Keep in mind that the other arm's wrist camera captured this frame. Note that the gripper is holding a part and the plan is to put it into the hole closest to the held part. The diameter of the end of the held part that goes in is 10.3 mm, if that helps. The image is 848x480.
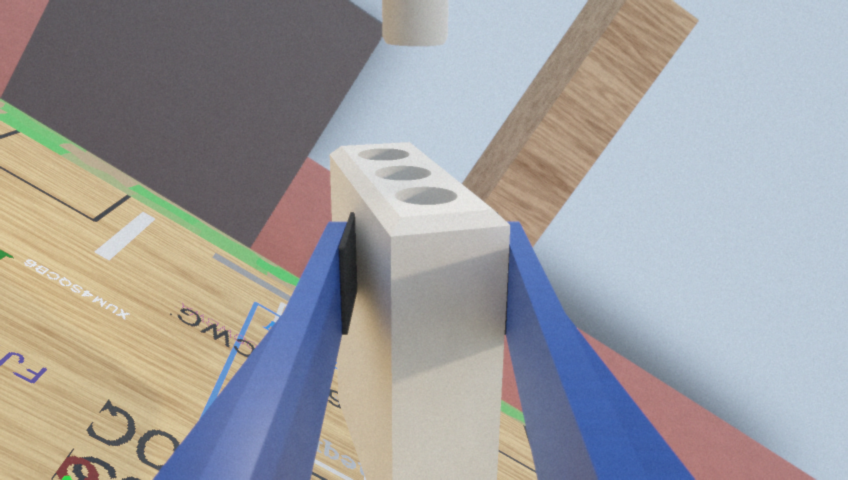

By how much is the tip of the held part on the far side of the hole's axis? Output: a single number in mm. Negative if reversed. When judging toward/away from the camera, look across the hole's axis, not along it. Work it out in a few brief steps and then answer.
Tip at (414, 43), hole at (426, 195)
Gap along the axis ≈ 26.3 mm
Pushed straight in, it lands at (414, 202)
Its miss has a component of 7.0 px to the near side
Scale that way ≈ 1.71 px/mm
Offset = 7.0 / 1.71 = 4.1 mm
Answer: -4.1
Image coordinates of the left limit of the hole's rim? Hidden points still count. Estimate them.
(394, 195)
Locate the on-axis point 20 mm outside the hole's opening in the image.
(427, 79)
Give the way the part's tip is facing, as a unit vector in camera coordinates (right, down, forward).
[-0.02, 0.93, 0.36]
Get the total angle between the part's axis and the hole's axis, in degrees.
1
